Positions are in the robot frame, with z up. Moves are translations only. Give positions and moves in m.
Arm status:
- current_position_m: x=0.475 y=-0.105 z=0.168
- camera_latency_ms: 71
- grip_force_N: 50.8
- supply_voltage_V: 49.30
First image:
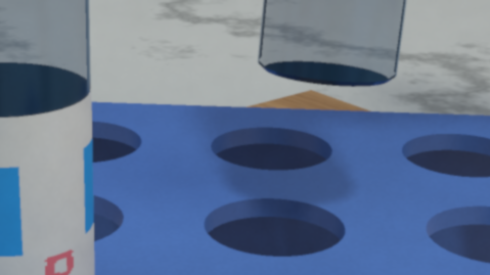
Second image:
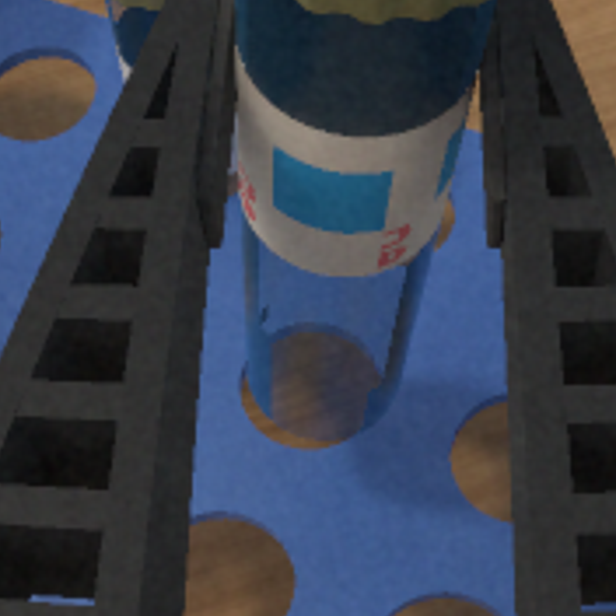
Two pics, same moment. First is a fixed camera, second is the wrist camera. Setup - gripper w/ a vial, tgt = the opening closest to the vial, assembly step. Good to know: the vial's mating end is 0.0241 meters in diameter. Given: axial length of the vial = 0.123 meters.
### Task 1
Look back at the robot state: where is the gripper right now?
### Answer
x=0.475 y=-0.105 z=0.168
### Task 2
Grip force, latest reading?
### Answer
50.8 N
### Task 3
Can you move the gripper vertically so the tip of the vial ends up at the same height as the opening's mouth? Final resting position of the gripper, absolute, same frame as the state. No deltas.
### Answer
x=0.475 y=-0.105 z=0.142
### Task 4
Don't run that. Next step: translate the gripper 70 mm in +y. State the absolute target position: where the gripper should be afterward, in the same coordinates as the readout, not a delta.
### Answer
x=0.475 y=-0.035 z=0.168
